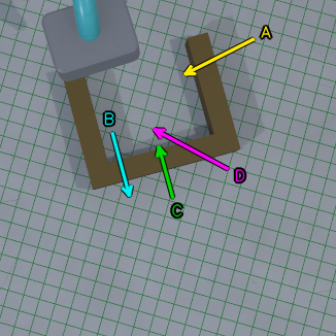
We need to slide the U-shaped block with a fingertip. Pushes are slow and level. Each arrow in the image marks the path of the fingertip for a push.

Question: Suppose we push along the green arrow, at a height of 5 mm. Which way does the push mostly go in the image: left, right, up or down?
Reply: up

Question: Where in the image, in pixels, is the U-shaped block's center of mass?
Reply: (154, 126)

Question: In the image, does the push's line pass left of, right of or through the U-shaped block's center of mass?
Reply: Through it

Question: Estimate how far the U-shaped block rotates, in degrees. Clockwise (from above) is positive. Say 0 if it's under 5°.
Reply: 0
